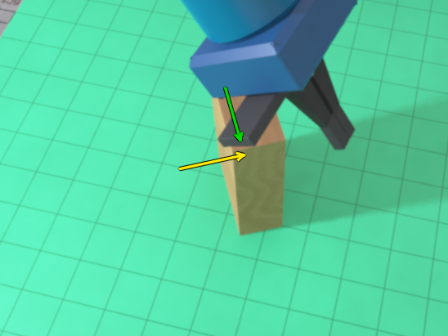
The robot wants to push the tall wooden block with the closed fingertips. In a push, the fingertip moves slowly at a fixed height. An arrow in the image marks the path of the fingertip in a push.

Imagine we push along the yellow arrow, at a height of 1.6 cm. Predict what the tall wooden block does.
It slides, and turns clockwise by about 30° (seen from above).
